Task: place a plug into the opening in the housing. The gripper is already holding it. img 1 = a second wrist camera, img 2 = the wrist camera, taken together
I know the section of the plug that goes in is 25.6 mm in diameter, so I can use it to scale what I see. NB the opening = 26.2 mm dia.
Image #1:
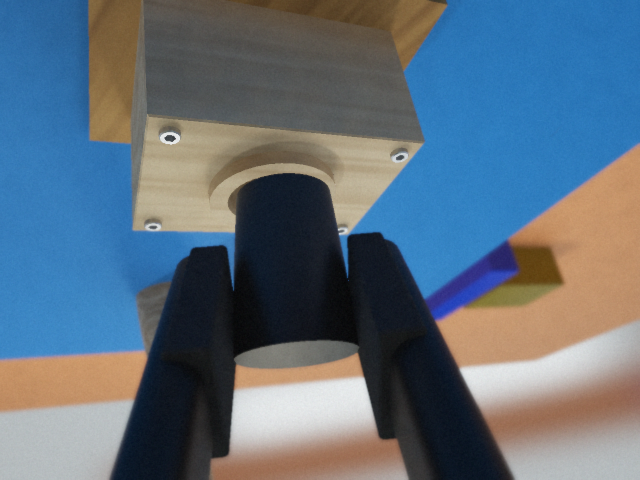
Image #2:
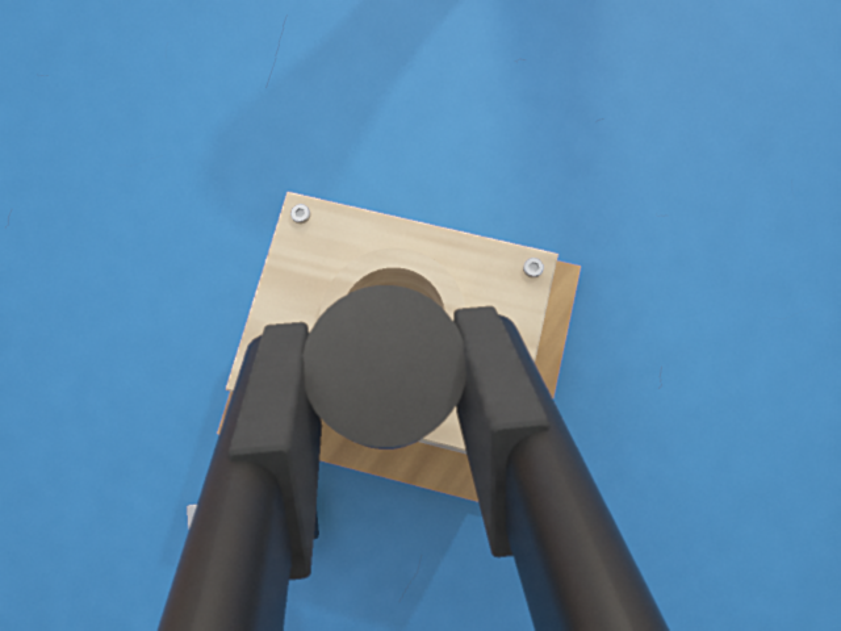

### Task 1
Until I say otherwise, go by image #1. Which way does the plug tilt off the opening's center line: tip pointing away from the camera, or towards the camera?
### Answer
towards

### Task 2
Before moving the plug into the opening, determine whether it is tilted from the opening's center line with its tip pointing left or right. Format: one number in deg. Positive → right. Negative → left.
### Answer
4

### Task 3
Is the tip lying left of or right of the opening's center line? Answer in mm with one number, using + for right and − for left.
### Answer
2.7

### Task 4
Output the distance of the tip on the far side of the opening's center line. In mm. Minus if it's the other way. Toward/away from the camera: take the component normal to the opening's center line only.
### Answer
-20.1

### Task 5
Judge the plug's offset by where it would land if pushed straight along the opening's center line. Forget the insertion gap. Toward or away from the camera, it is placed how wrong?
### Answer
Too much toward the camera

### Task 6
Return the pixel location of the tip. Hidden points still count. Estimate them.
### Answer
(283, 197)

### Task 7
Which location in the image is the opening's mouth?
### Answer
(273, 200)

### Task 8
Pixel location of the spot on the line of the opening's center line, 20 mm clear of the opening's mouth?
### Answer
(283, 263)

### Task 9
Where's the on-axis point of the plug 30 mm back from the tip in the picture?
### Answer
(293, 316)

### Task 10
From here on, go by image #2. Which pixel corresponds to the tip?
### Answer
(387, 396)

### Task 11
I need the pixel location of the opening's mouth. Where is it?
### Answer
(392, 318)

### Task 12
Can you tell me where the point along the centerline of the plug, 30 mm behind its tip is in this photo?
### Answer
(385, 372)

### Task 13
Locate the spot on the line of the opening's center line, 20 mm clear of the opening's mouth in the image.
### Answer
(386, 298)

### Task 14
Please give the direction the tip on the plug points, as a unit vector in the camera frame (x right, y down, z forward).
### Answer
[-0.04, 0.26, 0.96]

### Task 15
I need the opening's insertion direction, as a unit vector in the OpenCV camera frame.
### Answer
[0.02, 0.21, 0.98]

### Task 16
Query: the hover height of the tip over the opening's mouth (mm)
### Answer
11.5 mm

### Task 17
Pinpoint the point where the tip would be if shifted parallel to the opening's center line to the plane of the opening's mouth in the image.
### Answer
(391, 400)

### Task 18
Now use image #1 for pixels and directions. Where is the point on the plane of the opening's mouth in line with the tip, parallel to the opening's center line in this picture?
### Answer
(277, 158)
